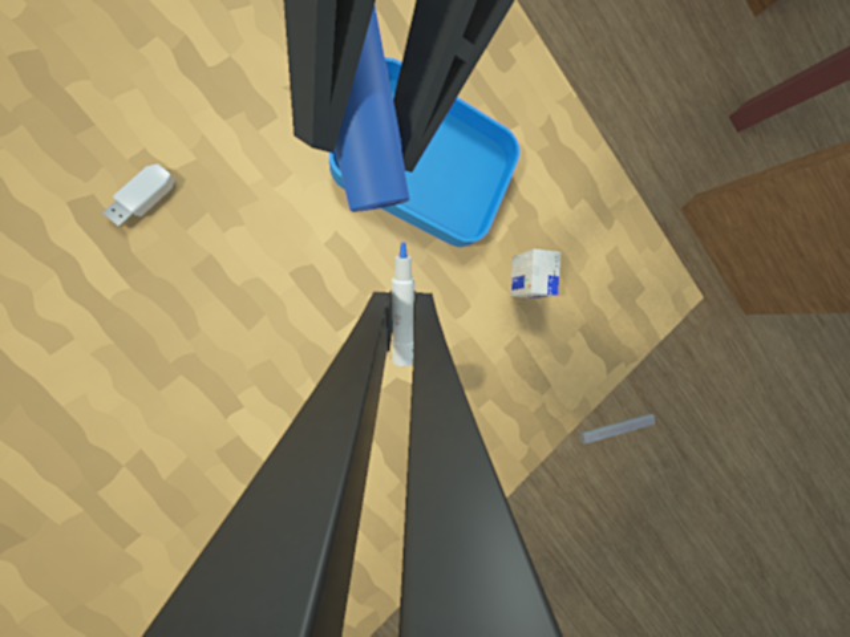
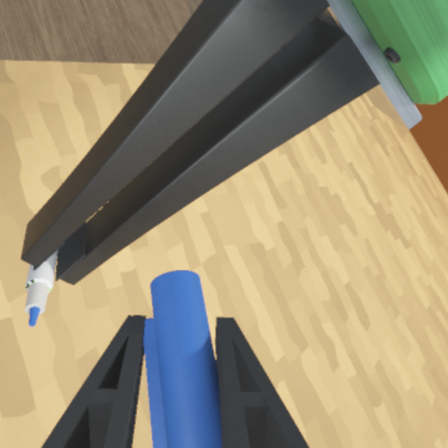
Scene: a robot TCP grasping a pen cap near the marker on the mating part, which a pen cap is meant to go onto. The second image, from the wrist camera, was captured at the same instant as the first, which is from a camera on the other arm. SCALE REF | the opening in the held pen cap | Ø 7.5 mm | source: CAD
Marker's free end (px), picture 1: [403, 242]
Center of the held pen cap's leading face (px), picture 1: [380, 206]
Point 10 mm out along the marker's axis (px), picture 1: [403, 212]
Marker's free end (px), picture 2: [32, 324]
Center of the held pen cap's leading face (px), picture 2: [175, 280]
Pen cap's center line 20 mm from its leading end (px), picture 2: [189, 380]
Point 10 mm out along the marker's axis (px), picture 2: [25, 358]
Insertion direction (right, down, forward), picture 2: [-0.15, -0.56, 0.82]
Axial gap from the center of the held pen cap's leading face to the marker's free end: 17.2 mm
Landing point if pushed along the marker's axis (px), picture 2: [166, 225]
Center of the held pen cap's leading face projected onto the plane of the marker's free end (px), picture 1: [382, 295]
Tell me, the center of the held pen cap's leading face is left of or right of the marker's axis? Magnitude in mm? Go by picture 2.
34.6 mm right
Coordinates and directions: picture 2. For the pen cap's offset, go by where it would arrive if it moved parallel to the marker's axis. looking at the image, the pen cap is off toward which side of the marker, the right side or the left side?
the right side
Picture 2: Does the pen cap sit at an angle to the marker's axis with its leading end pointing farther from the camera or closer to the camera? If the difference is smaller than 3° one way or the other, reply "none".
Closer
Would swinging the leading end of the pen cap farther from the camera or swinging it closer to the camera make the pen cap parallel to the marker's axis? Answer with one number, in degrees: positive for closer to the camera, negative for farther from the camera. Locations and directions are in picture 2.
-14
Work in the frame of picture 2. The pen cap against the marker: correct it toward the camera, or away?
away
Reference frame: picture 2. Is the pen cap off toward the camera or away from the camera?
toward the camera
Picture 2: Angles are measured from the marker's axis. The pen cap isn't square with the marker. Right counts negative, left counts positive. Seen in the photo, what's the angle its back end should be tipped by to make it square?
3°
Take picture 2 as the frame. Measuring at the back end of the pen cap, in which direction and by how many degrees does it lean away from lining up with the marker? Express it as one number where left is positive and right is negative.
-3°
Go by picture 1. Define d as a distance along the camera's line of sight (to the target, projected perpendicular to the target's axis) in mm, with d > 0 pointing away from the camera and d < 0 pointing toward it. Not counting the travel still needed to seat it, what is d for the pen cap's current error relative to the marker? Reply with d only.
-52.3
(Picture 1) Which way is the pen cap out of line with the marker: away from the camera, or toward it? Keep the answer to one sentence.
It is out of line toward the camera.
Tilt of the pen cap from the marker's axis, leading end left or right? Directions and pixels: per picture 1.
Right
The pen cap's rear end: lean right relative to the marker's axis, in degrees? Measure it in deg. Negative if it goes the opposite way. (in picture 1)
-11
